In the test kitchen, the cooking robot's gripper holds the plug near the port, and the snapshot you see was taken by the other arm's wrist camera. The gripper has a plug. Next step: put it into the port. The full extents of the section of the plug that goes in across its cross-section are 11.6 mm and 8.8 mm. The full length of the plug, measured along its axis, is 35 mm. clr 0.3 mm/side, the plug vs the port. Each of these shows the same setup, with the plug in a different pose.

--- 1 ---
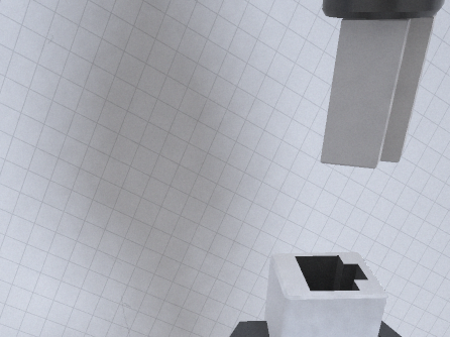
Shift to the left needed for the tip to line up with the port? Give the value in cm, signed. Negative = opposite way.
0.13
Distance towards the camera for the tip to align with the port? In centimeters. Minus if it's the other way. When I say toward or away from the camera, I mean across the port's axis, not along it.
-0.39
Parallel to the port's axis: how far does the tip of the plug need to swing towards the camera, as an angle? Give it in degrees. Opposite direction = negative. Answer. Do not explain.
1.7
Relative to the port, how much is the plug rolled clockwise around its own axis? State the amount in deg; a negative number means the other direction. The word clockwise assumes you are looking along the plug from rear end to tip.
24.8
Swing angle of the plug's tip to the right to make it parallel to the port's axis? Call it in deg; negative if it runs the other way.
0.6
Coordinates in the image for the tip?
[355, 153]
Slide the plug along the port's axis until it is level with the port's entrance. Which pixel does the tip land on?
[332, 284]

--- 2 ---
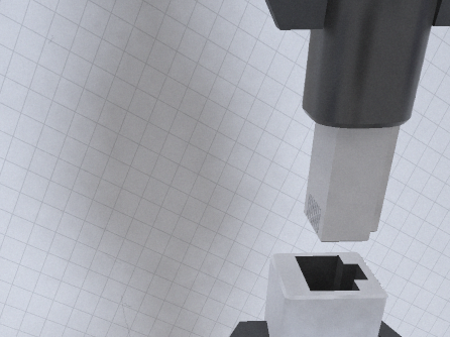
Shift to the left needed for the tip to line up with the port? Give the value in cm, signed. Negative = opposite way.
0.01
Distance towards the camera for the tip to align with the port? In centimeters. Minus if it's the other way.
-0.01
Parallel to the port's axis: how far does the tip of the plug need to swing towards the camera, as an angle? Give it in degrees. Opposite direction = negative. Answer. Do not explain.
-0.1
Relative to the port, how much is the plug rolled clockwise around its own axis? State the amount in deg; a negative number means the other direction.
0.0
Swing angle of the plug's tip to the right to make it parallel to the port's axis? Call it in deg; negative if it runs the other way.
0.0
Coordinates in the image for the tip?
[333, 226]
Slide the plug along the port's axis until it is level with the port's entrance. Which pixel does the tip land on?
[326, 272]

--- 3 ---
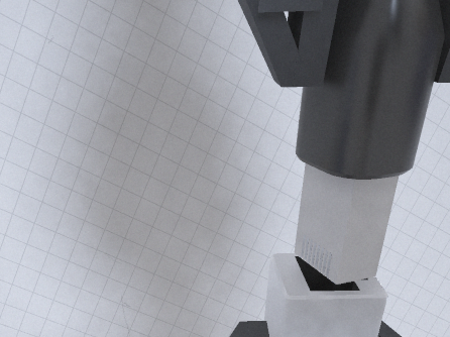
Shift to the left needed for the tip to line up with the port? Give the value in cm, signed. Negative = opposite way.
0.09
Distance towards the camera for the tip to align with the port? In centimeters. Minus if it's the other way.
-0.14
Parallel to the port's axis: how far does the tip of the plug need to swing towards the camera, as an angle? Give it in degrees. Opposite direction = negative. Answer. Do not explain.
0.0
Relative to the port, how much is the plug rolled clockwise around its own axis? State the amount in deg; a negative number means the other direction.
-19.5
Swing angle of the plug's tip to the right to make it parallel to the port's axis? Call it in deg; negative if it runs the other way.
0.0
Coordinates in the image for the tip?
[332, 265]
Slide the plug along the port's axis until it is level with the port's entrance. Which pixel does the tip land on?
[330, 276]
